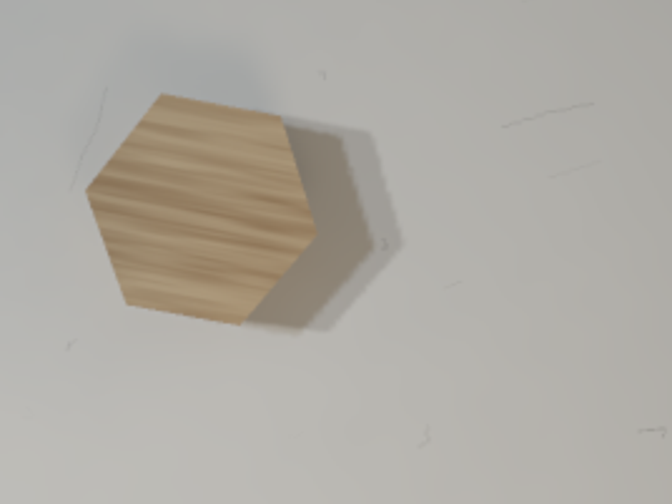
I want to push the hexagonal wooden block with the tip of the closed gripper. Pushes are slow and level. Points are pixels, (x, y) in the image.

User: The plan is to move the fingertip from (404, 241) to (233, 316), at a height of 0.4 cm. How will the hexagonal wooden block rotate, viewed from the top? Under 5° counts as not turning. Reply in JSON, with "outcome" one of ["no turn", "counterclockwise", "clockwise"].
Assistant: {"outcome": "clockwise"}
